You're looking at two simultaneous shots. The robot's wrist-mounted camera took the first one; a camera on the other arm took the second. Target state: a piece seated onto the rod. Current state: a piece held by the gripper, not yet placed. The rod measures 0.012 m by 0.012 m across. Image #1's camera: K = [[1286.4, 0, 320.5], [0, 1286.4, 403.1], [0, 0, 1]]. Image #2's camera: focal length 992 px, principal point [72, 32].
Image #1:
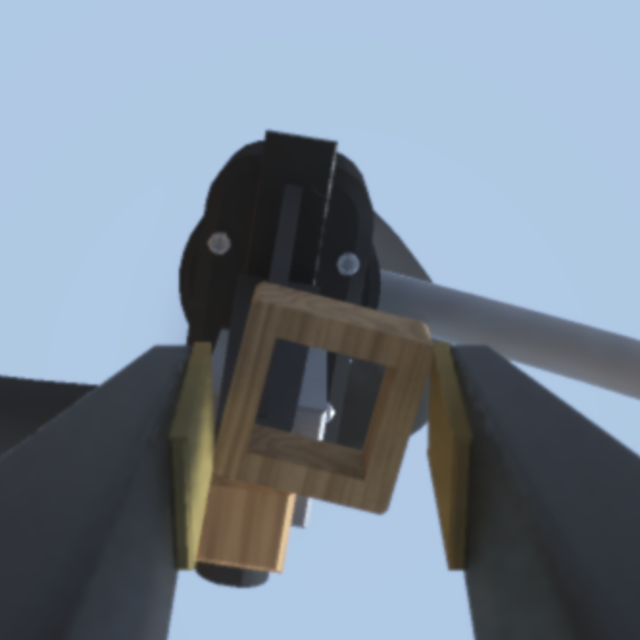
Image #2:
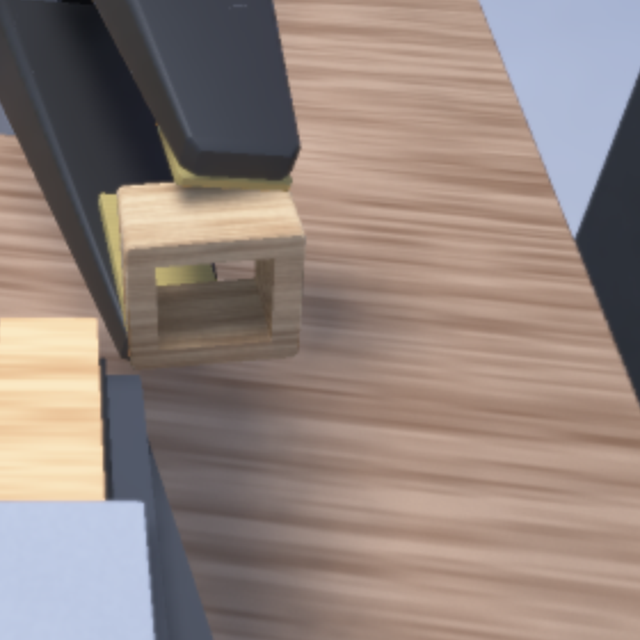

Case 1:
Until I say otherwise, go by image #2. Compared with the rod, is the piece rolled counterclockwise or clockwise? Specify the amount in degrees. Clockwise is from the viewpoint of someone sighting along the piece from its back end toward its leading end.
clockwise, 5°
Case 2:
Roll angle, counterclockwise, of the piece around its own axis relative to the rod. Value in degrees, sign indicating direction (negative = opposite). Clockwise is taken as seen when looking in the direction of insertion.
-5
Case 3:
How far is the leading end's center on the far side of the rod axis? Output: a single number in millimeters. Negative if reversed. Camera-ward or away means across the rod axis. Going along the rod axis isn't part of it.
-4.7
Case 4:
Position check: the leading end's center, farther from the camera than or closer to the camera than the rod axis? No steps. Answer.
closer
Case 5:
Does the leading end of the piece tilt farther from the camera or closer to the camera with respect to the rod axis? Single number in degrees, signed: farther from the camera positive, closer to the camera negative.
0
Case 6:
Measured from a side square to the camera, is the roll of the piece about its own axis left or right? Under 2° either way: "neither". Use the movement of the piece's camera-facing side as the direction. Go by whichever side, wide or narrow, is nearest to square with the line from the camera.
right
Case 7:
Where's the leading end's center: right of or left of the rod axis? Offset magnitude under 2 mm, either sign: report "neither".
right
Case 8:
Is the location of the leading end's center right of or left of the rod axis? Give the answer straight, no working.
right
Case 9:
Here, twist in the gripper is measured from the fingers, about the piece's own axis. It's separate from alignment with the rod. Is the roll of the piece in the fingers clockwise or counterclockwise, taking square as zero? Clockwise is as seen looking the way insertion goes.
clockwise
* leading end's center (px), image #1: [321, 384]
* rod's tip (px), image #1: [243, 527]
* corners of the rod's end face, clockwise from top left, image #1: [210, 484], [288, 496], [276, 569], [199, 557]
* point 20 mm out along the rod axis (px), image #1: [233, 590]
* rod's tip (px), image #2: [48, 345]
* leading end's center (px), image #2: [215, 305]
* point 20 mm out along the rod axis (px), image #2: [49, 236]
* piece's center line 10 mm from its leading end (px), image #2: [203, 249]
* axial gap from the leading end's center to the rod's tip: 0.5 mm
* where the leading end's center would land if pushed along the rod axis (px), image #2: [215, 308]
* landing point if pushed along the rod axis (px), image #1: [321, 383]
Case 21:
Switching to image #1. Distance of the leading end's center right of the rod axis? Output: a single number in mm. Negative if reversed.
8.2
